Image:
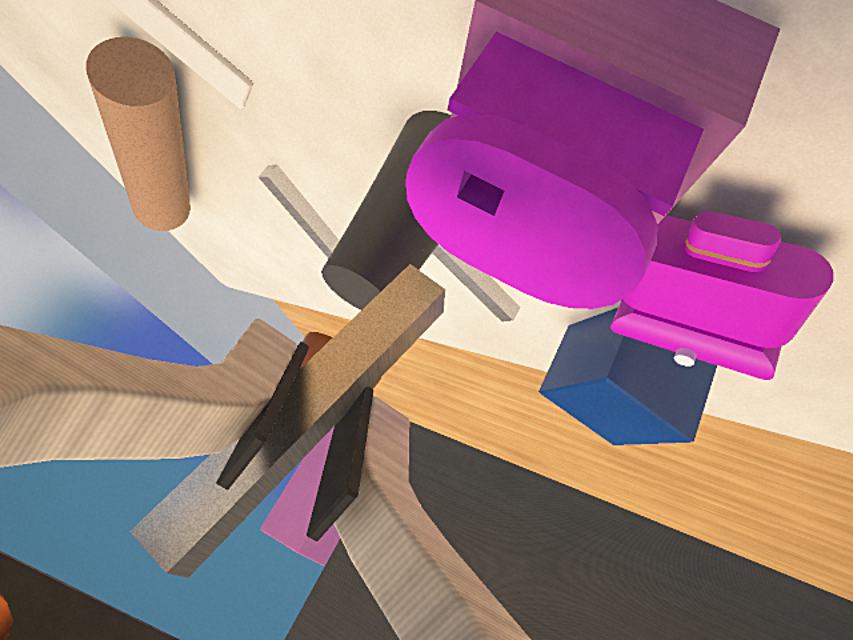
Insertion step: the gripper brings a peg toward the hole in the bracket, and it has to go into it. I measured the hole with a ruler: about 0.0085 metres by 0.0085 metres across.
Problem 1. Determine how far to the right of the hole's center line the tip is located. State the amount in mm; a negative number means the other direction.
0.7
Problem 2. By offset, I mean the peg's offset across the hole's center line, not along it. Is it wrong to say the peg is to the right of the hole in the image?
No
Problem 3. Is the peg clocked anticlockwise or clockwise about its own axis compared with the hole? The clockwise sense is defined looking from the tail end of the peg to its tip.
Anticlockwise
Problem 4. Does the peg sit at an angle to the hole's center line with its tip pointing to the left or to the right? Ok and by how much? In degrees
12.9 deg right
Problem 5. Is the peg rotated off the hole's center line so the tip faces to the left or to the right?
Right
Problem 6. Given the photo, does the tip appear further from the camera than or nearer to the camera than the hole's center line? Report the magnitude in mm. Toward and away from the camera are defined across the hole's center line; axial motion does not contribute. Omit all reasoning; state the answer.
1.6 mm nearer
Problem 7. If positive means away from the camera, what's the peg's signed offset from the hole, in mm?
-1.6 mm
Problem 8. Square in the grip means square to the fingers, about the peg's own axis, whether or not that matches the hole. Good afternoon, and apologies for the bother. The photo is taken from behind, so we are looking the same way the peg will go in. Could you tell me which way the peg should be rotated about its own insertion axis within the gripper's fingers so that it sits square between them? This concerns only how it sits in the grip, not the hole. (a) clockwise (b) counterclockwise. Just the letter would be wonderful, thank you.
a
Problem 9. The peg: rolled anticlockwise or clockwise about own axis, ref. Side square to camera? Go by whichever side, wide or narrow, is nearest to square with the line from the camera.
Anticlockwise
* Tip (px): [427, 288]
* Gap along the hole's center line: 24.0 mm
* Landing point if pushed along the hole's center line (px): [485, 191]
